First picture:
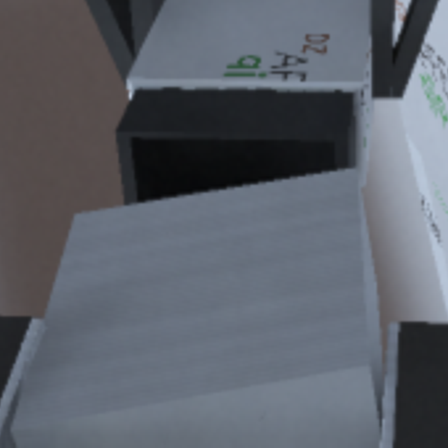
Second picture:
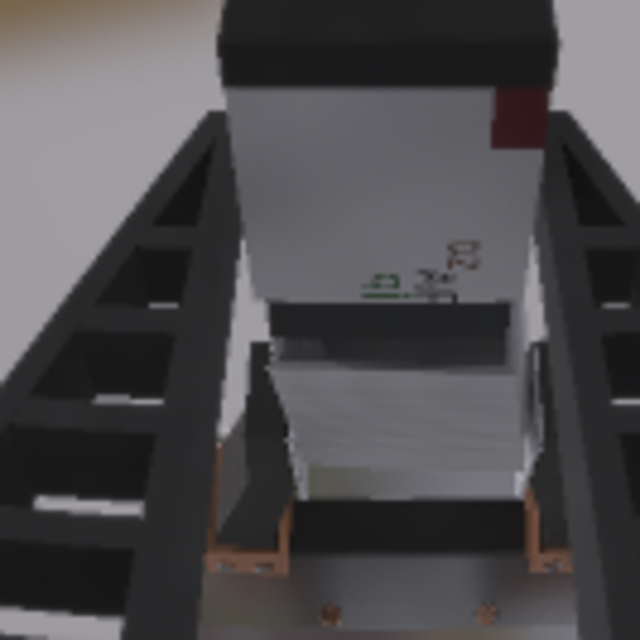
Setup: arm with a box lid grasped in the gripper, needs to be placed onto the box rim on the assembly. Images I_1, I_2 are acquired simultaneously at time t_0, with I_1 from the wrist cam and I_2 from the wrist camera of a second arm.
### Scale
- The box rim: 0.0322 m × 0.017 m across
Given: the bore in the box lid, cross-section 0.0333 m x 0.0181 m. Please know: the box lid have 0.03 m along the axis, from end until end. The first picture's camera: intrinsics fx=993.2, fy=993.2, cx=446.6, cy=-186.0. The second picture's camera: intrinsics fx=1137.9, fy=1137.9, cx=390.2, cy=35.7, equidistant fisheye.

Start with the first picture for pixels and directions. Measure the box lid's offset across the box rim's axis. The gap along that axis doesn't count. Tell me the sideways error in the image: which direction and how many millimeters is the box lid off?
Right, 2 mm

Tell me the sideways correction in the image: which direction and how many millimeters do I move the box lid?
Left, 2 mm

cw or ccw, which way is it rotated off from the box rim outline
ccw

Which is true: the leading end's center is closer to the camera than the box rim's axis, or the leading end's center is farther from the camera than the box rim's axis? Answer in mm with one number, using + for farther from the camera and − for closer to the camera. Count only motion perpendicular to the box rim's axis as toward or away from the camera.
2

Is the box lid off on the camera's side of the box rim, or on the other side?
the other side

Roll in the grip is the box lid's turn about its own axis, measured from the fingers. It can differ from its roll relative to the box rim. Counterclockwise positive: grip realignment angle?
-7°

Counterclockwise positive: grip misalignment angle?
+7°

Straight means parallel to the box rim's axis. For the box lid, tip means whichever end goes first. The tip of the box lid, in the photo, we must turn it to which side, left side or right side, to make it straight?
right

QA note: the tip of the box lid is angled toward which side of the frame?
Left
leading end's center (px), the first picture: (232, 250)
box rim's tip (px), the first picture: (235, 182)
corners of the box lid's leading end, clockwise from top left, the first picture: (75, 212), (357, 165), (376, 284), (112, 331)
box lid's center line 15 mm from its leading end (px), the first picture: (223, 346)
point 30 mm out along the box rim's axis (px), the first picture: (182, 370)
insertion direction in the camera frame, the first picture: [0.00, -0.36, 0.93]
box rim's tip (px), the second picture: (388, 290)
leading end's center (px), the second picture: (397, 313)
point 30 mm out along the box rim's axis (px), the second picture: (388, 402)
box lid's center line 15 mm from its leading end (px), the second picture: (409, 368)
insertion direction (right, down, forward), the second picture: [0.00, -0.77, -0.64]
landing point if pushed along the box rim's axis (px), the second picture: (397, 274)
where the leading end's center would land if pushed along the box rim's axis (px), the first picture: (245, 198)
